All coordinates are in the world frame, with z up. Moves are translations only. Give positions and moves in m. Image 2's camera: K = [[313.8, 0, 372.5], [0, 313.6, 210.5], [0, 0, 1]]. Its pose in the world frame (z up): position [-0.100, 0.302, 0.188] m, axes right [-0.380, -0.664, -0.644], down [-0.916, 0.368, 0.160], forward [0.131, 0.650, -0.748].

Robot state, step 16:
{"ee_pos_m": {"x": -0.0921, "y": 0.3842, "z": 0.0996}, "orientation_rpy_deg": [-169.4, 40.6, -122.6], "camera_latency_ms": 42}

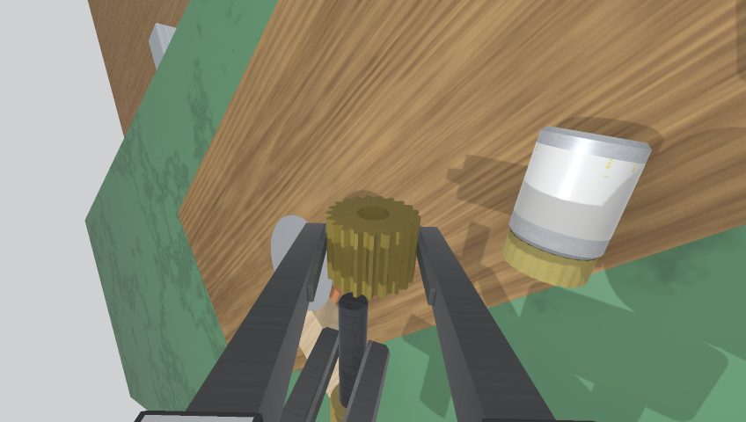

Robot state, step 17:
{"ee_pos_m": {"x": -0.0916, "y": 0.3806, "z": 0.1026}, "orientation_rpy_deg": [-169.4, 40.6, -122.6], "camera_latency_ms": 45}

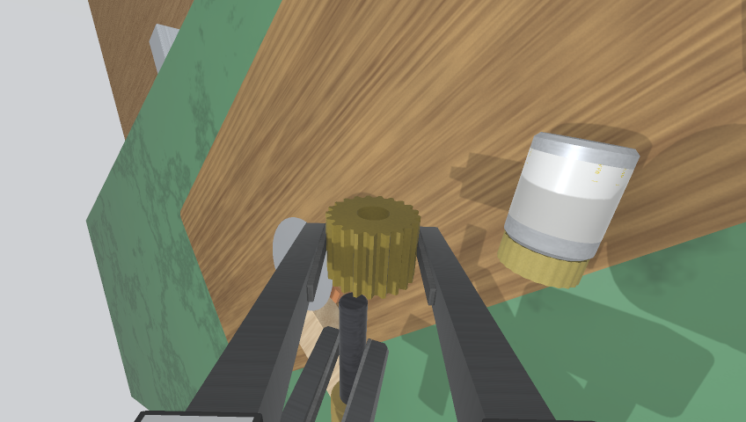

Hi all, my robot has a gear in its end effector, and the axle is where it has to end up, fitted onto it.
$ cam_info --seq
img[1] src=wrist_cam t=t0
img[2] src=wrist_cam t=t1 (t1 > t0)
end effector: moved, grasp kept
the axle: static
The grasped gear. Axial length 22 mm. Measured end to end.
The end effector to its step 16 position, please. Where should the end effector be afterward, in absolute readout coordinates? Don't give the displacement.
{"x": -0.0921, "y": 0.3842, "z": 0.0996}
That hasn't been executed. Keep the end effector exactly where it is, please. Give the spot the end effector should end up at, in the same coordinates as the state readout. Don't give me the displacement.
{"x": -0.0916, "y": 0.3806, "z": 0.1026}
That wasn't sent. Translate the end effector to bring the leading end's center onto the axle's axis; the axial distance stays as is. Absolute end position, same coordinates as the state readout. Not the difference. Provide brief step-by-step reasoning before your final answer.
Now at {"x": -0.0916, "y": 0.3806, "z": 0.1026}
Move by {"x": 0.0013, "y": 0.0028, "z": 0.0055}
x: -0.0916 + 0.0013 = -0.0903
y: 0.3806 + 0.0028 = 0.3834
z: 0.1026 + 0.0055 = 0.1081
Answer: {"x": -0.0903, "y": 0.3834, "z": 0.1081}
